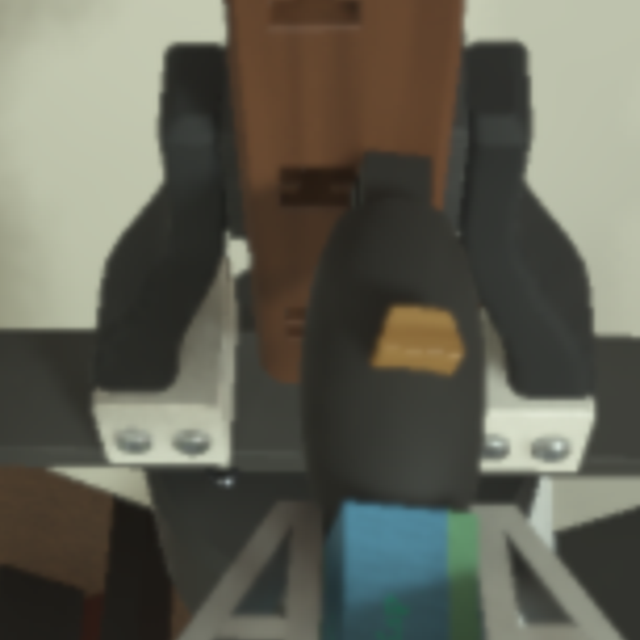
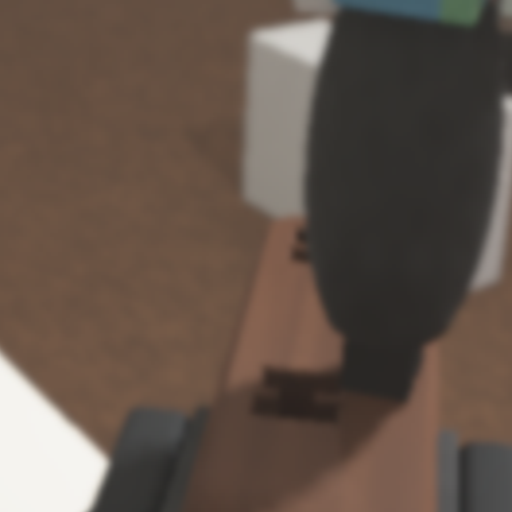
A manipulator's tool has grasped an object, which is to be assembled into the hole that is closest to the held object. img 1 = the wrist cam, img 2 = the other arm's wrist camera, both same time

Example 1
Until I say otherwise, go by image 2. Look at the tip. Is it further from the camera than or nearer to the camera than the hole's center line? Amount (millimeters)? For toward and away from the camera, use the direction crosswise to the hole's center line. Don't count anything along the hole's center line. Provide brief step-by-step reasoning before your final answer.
Image 2: tip at [381, 378], hole at [298, 393]
Image 1: tip at [392, 170], hole at [316, 189]
Let g be the gap along the axis, d the offset away from image 2's camera, and s the offset to the right in image 2
s ≈ 7.7 mm
In image 2 it looks 1.9 mm out along the axis: 0.82 g + 0.57 d - 0.02 s = 1.9
In image 1 it looks -2.0 mm out along the axis: 0.84 g - 0.55 d - 0.03 s = -2.0
Solving: g = 0.1 mm, d = 3.4 mm
Answer: Further, 3.4 mm

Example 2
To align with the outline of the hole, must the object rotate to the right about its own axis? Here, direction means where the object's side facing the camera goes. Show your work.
Across its tip, its midline runs from [347, 372] to [416, 385]
Matched to the hole, that would run from [346, 375] to [416, 382]
So it's rolled about 10° to the left
Answer: Yes
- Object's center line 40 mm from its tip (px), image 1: [392, 551]
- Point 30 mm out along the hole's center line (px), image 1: [310, 459]
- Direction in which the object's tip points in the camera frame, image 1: [0.05, -0.89, 0.45]
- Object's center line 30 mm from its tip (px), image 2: [410, 87]
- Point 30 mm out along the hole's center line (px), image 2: [318, 96]
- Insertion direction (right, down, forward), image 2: [-0.08, 0.92, 0.38]
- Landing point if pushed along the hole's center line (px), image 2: [381, 380]
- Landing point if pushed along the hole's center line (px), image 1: [392, 169]
